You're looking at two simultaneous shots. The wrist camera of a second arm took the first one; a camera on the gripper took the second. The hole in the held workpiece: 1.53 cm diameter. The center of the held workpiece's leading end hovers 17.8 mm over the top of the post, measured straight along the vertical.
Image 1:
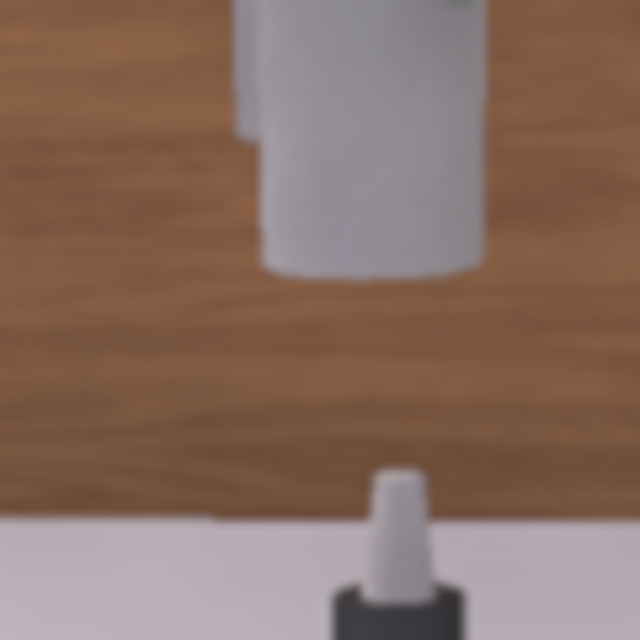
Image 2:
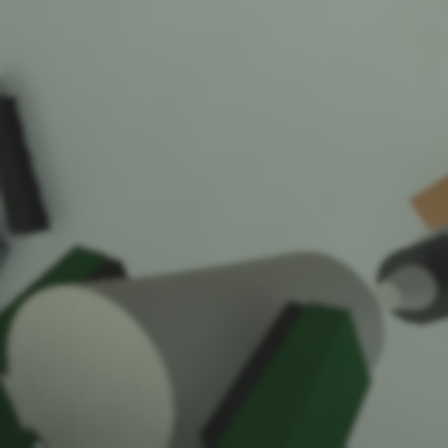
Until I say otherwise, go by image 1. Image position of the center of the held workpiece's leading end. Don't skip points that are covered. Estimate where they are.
(372, 265)
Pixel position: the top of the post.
(399, 475)
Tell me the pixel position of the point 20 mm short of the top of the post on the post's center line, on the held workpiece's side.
(400, 239)
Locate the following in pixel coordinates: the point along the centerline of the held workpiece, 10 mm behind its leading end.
(372, 141)
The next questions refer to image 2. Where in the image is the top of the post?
(387, 296)
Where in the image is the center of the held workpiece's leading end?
(316, 320)
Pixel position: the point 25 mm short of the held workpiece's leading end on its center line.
(219, 349)
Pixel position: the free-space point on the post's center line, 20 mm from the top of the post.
(326, 316)
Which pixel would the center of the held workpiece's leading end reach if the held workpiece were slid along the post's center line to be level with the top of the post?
(371, 302)
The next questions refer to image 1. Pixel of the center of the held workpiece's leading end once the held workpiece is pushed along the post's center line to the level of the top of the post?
(372, 473)
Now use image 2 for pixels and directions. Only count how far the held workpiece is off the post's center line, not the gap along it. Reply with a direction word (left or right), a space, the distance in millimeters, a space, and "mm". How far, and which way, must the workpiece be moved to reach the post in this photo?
right 2.4 mm
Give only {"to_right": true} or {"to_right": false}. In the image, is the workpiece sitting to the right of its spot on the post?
{"to_right": false}
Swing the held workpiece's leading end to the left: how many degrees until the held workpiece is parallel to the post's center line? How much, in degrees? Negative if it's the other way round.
0
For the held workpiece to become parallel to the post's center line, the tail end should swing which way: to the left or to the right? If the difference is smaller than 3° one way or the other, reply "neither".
neither
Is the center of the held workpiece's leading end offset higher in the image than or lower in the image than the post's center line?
Lower
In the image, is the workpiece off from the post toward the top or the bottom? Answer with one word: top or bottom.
bottom
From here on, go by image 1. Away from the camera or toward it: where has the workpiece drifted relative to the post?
Away from it
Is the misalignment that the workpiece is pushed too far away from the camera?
Yes
